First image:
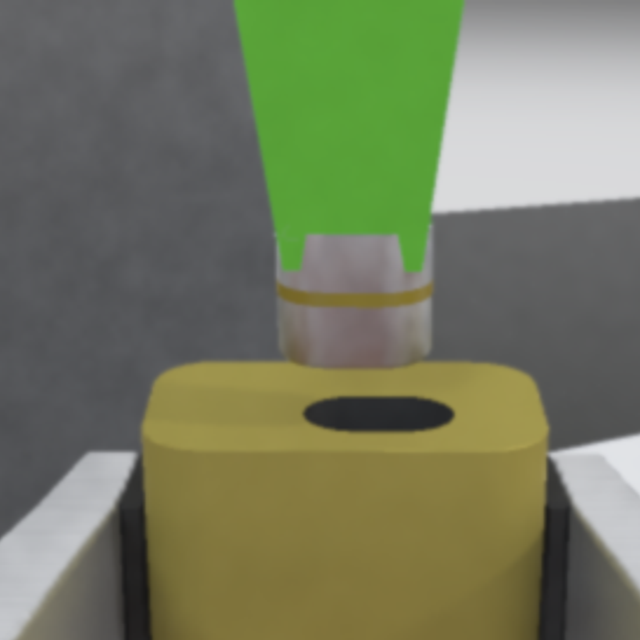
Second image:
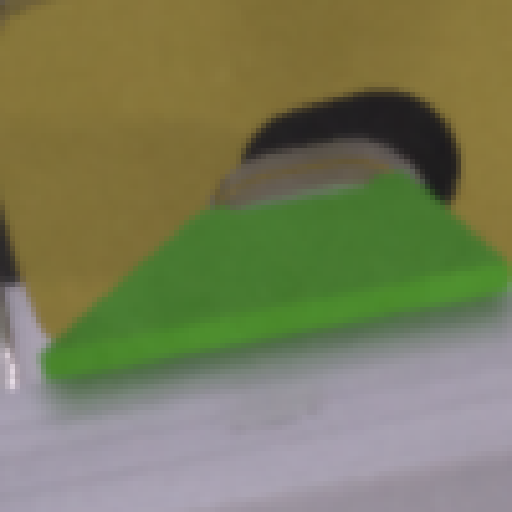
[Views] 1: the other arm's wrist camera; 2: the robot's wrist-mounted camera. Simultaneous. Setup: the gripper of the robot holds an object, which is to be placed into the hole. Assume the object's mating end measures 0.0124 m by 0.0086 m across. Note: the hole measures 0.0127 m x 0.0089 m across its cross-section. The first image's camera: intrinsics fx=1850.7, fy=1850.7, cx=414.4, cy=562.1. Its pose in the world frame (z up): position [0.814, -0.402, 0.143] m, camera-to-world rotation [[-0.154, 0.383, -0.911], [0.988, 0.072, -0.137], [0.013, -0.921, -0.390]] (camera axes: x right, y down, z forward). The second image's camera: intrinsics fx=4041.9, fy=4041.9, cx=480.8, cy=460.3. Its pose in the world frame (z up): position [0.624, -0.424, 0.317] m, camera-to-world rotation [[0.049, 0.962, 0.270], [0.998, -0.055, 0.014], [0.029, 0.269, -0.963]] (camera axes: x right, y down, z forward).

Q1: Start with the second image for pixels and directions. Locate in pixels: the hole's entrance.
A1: [349, 174]

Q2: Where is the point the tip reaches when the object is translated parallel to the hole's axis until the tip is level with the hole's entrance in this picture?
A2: [318, 196]

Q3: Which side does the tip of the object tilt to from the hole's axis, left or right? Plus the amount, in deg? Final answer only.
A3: right, 1 deg

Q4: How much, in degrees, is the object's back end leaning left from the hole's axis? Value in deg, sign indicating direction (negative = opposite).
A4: 1

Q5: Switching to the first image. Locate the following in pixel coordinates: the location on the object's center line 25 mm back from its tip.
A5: [352, 39]

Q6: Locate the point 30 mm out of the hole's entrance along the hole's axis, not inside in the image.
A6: [381, 45]

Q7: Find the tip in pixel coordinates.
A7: [355, 353]

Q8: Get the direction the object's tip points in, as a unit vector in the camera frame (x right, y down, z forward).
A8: [-0.01, 0.91, 0.42]

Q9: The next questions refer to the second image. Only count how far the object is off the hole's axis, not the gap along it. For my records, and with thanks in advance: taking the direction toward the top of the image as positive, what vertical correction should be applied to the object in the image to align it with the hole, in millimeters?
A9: +1.3 mm

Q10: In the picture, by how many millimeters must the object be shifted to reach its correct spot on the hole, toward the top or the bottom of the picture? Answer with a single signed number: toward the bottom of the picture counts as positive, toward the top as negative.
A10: -1.3 mm

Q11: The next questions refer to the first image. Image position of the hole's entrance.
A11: [379, 413]

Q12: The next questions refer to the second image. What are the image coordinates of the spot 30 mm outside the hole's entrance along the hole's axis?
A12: [352, 313]

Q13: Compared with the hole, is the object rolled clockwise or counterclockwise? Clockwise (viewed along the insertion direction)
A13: clockwise

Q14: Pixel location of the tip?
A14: [317, 220]

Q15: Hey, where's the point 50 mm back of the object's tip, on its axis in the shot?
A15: [304, 499]

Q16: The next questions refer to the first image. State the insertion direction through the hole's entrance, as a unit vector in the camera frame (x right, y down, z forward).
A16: [-0.02, 0.91, 0.42]

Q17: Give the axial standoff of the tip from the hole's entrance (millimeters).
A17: 5.5 mm

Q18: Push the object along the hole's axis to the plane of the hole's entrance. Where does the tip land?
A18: [355, 416]
